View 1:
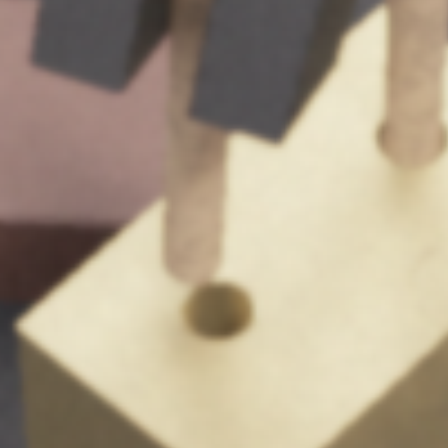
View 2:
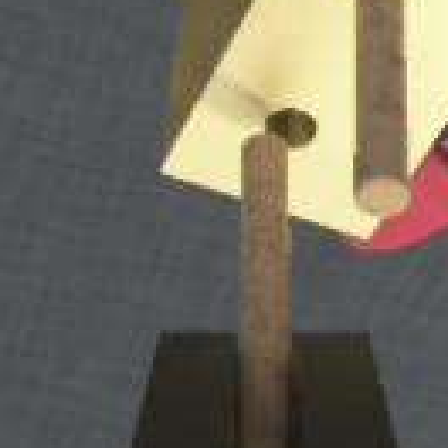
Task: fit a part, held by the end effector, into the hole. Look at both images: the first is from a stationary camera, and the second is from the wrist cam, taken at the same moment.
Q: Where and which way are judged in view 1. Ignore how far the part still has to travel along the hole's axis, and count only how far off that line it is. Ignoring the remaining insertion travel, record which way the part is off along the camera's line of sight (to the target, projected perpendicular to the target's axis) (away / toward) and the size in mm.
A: Away, 2 mm
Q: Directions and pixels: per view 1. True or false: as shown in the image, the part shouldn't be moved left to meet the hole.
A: True
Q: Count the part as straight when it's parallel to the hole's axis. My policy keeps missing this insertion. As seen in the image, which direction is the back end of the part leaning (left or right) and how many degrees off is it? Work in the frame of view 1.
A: Right, 2 degrees
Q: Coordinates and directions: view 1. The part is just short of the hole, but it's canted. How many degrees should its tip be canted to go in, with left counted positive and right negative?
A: -2°
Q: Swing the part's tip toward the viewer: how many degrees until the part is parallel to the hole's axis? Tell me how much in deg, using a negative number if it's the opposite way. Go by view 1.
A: 1
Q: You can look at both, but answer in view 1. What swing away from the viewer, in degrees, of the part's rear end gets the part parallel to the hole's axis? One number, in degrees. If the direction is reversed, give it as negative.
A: 1
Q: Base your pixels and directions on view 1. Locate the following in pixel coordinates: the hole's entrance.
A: (218, 309)
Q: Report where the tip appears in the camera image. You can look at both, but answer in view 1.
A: (191, 261)
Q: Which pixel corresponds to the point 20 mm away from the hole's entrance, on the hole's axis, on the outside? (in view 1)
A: (216, 144)
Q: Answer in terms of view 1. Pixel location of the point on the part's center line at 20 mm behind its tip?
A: (200, 97)
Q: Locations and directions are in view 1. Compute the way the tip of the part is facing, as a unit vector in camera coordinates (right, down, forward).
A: [-0.05, 0.47, 0.88]
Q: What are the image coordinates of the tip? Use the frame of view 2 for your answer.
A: (264, 146)
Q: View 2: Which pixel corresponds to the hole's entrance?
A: (290, 129)
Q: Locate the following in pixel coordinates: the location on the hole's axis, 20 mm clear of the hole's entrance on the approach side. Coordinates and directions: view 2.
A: (283, 285)
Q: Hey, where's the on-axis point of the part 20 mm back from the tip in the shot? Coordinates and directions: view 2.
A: (264, 308)
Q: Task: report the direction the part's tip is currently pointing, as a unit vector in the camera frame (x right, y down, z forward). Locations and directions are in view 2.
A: [0.00, -0.62, 0.79]
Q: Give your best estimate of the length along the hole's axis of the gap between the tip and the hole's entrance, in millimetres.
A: 4
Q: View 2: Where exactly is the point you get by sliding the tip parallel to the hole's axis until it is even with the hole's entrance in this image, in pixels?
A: (266, 121)
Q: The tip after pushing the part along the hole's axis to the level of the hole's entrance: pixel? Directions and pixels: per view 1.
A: (192, 289)
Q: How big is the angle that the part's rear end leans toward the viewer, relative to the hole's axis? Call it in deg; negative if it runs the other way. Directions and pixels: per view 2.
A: 0
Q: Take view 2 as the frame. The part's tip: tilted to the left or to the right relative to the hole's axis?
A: Left
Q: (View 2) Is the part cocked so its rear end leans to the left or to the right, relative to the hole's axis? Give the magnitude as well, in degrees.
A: 2 deg right
